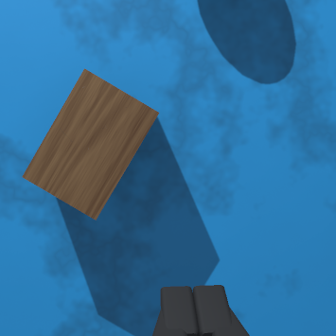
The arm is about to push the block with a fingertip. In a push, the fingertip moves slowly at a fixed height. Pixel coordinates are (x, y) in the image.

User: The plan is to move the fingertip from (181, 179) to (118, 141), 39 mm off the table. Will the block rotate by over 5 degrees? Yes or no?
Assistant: Yes
